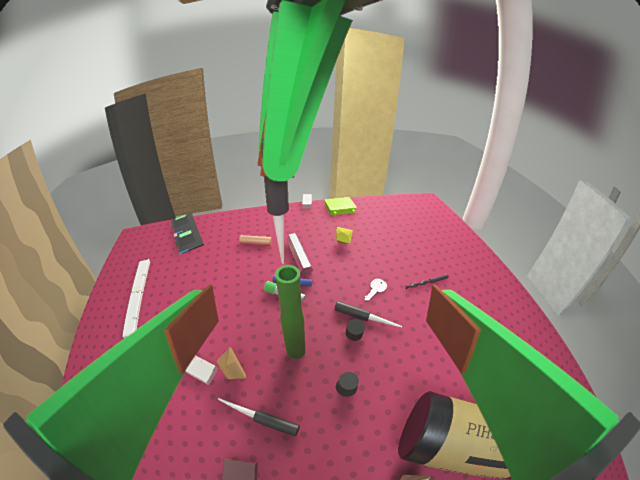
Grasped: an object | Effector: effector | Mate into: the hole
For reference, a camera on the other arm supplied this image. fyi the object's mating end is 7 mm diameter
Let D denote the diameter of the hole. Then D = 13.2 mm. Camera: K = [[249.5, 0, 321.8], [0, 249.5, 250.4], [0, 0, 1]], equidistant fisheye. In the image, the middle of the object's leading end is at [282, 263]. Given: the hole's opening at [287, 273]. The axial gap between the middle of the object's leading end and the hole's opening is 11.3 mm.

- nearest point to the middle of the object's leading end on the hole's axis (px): [286, 262]
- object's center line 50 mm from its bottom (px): [277, 196]
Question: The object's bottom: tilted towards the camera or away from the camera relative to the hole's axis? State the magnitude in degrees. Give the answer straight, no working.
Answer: 0°
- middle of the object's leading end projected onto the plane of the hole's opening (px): [284, 274]
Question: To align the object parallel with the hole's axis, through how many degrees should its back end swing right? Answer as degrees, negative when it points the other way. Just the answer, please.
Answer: 0
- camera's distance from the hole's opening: 17.6 cm
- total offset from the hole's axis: 2.5 mm
